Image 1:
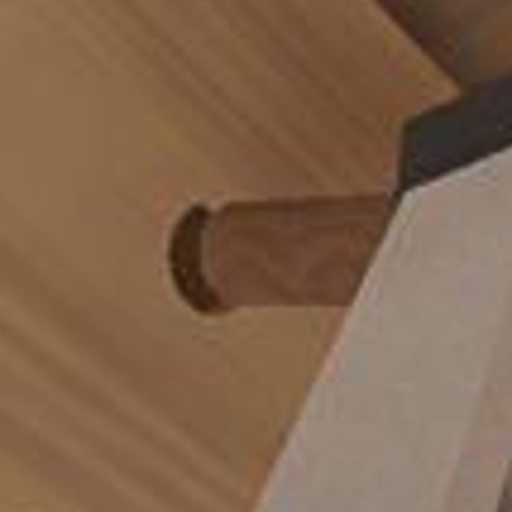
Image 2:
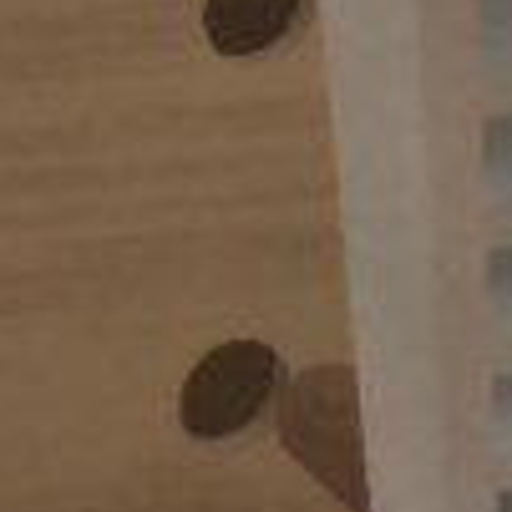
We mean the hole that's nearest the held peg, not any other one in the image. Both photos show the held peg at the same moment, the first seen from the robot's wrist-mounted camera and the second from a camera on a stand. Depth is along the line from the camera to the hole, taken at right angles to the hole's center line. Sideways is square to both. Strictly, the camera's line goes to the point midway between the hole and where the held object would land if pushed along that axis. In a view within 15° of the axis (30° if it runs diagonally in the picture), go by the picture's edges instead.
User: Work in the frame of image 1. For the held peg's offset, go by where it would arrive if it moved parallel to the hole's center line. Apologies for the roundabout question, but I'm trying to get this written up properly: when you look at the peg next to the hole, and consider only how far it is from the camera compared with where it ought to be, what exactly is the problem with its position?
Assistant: It's too close to the camera
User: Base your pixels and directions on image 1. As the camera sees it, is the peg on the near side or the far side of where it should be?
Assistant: the near side
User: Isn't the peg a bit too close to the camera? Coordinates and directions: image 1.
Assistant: Yes
